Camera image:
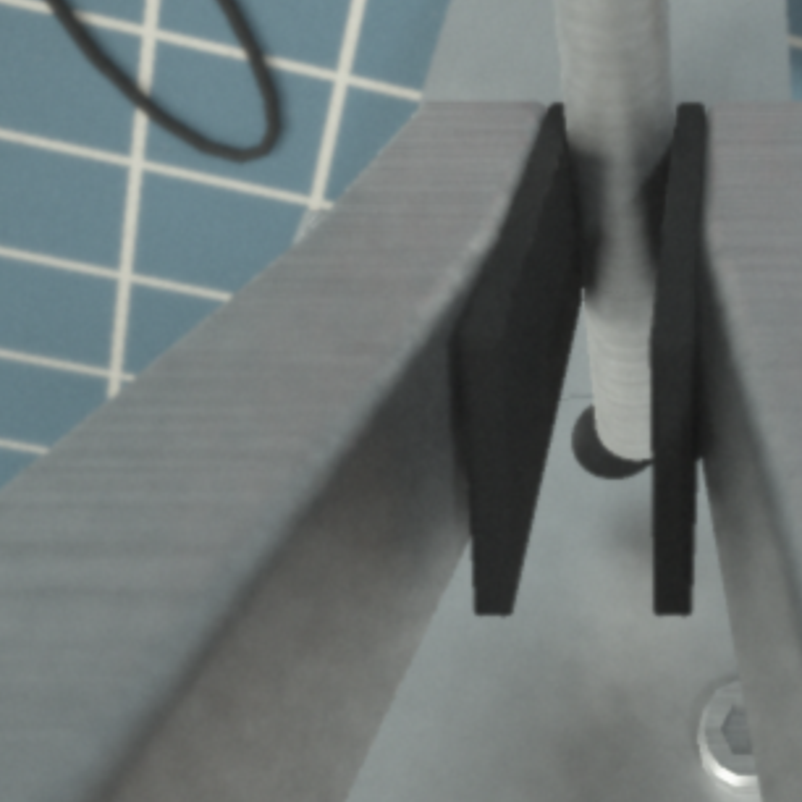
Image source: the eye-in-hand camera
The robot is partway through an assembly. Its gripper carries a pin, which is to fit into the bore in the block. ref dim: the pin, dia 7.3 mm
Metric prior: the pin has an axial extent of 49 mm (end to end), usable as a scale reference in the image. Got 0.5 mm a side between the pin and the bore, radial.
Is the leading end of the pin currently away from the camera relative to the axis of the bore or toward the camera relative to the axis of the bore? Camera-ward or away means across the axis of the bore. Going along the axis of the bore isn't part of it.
toward
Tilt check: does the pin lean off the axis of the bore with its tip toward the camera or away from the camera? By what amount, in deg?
0°
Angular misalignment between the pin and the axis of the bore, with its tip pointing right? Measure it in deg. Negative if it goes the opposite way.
0
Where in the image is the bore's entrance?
(617, 435)
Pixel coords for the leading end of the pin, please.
(640, 418)
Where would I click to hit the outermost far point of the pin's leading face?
(636, 380)
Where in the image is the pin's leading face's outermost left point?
(596, 424)
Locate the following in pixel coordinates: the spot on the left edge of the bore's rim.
(571, 442)
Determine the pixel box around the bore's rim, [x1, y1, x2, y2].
[571, 394, 663, 479]
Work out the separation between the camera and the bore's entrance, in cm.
12.2 cm
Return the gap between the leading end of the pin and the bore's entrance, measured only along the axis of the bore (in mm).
8.8
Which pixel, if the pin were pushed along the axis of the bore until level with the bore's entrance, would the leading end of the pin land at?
(644, 480)
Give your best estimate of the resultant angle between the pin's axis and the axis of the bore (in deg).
0
